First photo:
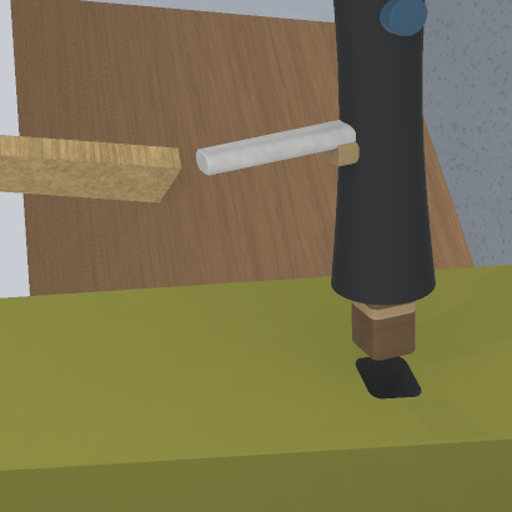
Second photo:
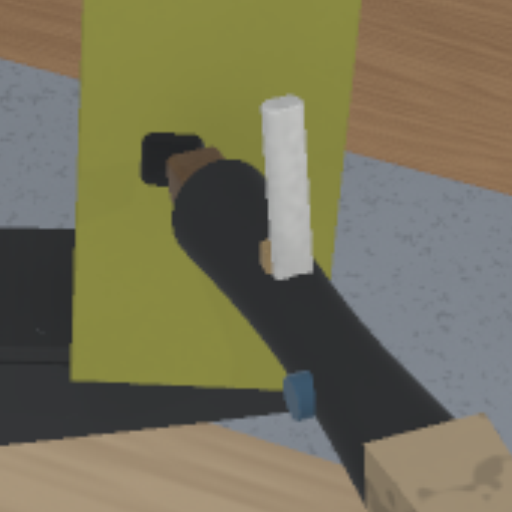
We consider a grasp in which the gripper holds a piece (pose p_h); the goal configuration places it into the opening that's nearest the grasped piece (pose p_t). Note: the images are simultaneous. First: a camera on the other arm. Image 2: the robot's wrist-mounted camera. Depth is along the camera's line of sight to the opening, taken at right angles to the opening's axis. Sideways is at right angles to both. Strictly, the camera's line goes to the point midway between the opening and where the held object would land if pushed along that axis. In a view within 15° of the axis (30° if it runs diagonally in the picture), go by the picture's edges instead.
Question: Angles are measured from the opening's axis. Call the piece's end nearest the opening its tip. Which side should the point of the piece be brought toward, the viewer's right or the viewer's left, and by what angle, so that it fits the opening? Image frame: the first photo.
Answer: The viewer's left, 15.6°
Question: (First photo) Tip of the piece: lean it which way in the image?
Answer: Left
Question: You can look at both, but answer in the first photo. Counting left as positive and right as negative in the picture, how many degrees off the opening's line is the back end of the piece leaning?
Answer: 15.6°
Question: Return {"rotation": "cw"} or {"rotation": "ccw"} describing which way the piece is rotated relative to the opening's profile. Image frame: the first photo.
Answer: {"rotation": "ccw"}
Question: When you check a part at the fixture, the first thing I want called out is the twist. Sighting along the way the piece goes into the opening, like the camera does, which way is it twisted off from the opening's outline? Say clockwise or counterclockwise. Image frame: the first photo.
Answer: counterclockwise
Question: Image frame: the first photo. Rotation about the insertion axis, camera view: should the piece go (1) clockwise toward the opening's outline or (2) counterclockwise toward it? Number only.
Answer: 1
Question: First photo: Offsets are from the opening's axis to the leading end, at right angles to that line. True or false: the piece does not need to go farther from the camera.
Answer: True
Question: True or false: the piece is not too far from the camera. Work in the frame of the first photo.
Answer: False
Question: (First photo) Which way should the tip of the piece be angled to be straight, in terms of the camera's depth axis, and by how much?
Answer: Away from the camera, 11.8°
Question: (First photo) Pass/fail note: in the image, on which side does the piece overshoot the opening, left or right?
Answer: Left
